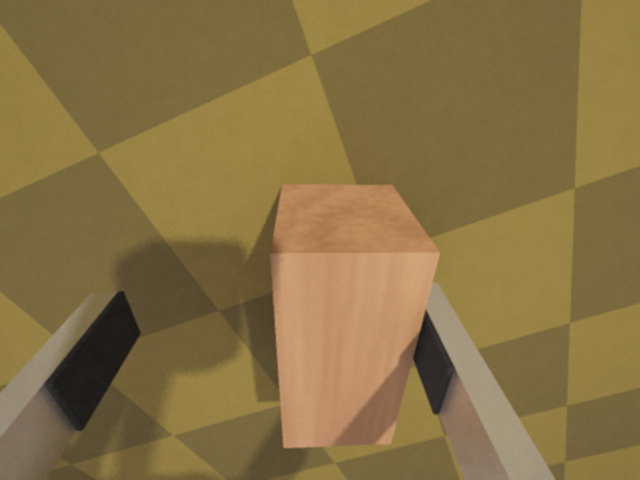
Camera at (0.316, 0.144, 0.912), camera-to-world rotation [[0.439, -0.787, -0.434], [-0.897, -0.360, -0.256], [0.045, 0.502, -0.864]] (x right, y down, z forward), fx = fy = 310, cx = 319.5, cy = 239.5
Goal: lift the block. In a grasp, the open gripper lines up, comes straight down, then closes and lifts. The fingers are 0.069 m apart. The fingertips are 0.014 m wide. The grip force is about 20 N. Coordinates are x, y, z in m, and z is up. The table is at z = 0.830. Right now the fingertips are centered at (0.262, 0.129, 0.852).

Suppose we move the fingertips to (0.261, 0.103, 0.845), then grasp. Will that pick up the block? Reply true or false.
true

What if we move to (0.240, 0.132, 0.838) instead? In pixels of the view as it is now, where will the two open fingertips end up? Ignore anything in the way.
(129, 327) and (345, 319)

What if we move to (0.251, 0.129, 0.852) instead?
(125, 341) and (380, 332)

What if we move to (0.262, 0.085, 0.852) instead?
(293, 358) and (525, 349)
